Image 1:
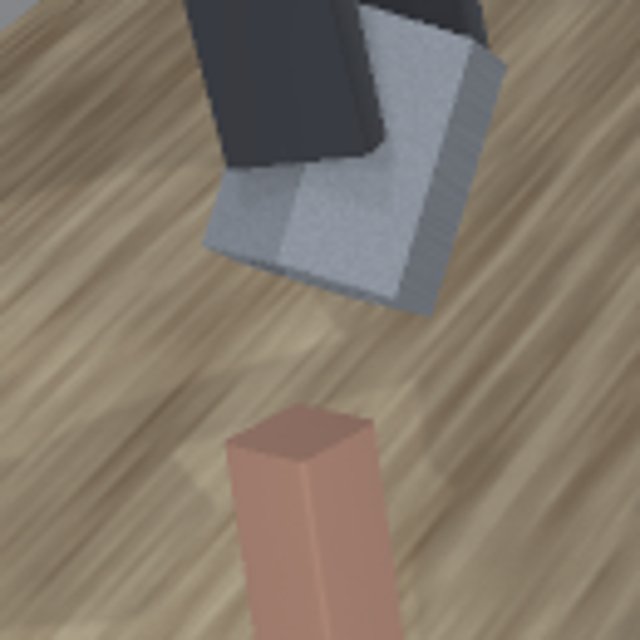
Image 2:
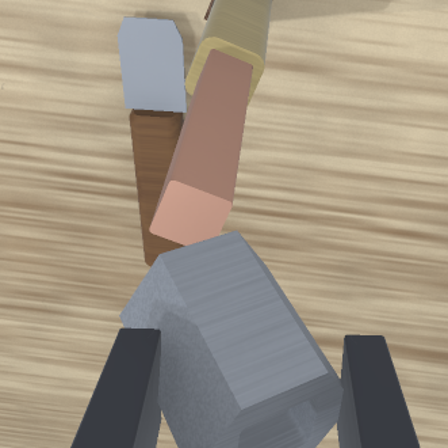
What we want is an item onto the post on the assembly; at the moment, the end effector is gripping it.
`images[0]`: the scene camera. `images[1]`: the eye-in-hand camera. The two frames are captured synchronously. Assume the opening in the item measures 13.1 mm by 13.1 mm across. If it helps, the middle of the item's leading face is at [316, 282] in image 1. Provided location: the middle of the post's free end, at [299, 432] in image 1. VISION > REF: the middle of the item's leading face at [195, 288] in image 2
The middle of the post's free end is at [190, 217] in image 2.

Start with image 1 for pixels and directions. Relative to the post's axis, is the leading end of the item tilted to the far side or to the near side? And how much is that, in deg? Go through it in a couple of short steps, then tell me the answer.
If it were straight, the item would be seen about 70° from end-on
It's seen about 93° from end-on
Its rear end leans 93 - 70 = 23° to the far side, so its leading end points to the near side
So: Near side, 23 deg

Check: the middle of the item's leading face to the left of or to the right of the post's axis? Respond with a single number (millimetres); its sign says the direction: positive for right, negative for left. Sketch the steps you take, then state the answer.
Leading end at [316, 282], post at [299, 432]
Gap along the axis ≈ 17.2 mm
Pushed straight on, it lands at [336, 422]
Its miss has a component of 38.3 px right
Scale that way ≈ 8.82 px/mm
Offset = 38.3 / 8.82 = 4.3 mm
So: 4.3

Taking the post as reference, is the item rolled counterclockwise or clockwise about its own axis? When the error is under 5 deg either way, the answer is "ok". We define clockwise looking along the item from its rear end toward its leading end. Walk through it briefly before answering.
Across its leading end, its midline runs from [222, 255] to [413, 309]
Matched to the post, that would run from [240, 263] to [395, 302]
So it's rolled about 20° counterclockwise
So: Counterclockwise

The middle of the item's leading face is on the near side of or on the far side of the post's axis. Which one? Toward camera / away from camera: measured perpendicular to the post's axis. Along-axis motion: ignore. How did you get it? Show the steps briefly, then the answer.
Image 1: leading end at [316, 282], post at [299, 432]
Image 2: leading end at [195, 288], post at [190, 217]
Let g be the gap along the axis, d the offset away from image 1's camera, and s the offset to the right in image 1
s ≈ 4.3 mm
In image 1 it looks 16.4 mm out along the axis: 0.92 g + 0.38 d = 16.4
In image 2 it looks 3.6 mm across the axis (right is positive): 0.81 d + 0.59 s = 3.6
Solving: g = 17.3 mm, d = 1.3 mm
So: Far side

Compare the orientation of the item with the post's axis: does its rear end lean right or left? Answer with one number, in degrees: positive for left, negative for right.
-25

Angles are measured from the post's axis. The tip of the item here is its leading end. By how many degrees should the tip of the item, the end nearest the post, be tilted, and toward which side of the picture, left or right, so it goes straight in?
25° to the right

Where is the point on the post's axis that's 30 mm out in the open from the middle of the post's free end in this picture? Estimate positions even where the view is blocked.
[263, 184]

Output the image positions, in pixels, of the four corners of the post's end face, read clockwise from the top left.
[220, 443], [295, 402], [377, 421], [302, 462]

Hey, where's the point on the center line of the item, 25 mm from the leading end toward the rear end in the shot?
[380, 69]

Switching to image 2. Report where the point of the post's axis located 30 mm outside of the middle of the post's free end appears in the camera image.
[166, 319]

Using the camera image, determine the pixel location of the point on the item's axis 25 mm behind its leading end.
[261, 408]

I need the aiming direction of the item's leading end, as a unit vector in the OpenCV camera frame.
[-0.48, -0.59, 0.65]

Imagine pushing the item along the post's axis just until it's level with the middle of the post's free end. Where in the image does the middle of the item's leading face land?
[206, 233]

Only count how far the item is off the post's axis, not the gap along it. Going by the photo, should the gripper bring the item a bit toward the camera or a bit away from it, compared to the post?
A bit toward the camera, 2.8 mm.

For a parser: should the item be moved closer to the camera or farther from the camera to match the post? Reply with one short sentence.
It should be moved closer to the camera.
